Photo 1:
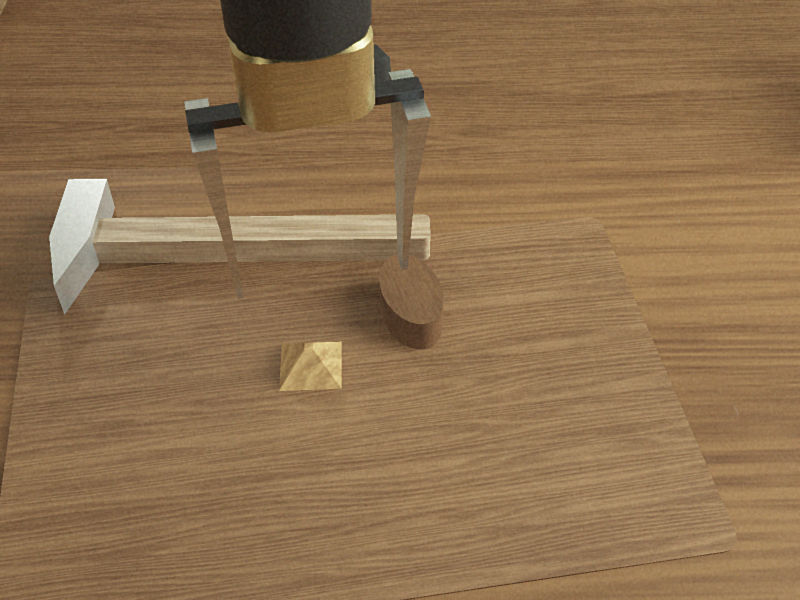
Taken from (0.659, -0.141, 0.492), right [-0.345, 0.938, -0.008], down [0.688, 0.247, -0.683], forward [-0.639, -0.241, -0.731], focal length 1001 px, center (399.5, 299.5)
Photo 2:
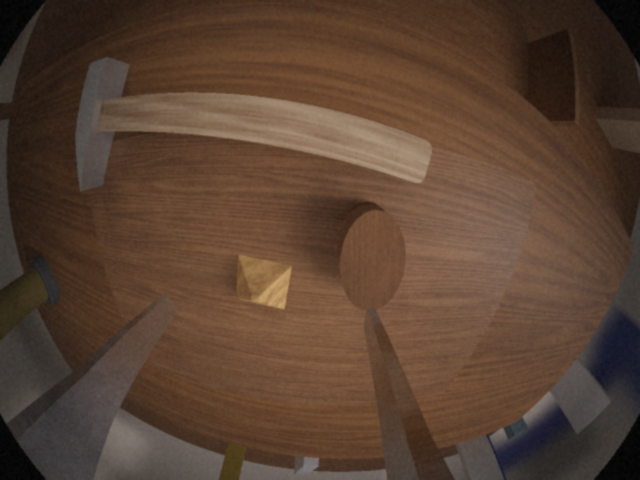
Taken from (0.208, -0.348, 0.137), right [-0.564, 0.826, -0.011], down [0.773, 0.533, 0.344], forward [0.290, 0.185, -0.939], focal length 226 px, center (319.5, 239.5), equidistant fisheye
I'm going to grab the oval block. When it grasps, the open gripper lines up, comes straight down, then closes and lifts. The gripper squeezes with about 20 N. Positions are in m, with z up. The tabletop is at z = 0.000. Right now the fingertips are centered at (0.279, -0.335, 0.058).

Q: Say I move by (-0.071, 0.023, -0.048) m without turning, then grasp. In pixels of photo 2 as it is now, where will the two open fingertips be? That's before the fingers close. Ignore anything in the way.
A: (289, 194) and (446, 201)

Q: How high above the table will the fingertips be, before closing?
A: 0.009 m

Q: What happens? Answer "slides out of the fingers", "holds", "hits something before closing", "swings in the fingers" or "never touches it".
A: slides out of the fingers

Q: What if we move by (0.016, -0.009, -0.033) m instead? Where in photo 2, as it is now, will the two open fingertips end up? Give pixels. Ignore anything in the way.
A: (182, 283) and (327, 292)

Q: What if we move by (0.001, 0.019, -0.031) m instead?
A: (223, 293) and (380, 298)

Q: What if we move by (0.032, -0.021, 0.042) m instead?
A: (99, 360) and (276, 415)

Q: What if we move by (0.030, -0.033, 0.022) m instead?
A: (104, 323) and (260, 361)
